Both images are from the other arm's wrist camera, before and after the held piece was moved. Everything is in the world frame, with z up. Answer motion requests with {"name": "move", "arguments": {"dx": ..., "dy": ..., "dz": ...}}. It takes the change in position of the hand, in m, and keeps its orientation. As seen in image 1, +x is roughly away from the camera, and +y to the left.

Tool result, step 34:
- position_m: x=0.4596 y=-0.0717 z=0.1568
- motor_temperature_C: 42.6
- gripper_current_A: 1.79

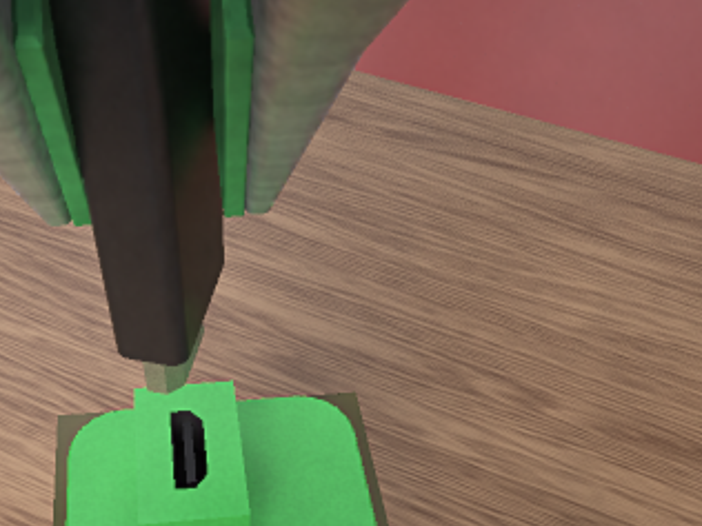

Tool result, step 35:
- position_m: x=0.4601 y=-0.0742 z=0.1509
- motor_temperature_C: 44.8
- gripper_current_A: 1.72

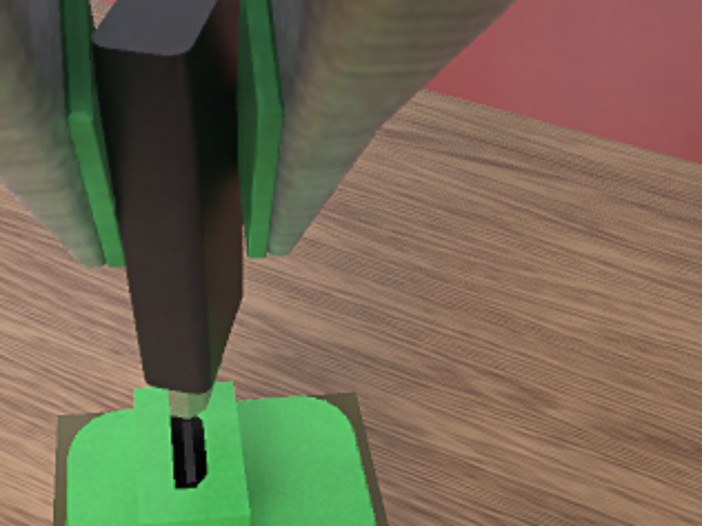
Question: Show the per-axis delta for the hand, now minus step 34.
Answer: x=0.0005 y=-0.0025 z=-0.0059
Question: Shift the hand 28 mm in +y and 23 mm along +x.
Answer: {"name": "move", "arguments": {"dx": 0.0230, "dy": 0.0280, "dz": 0.0000}}
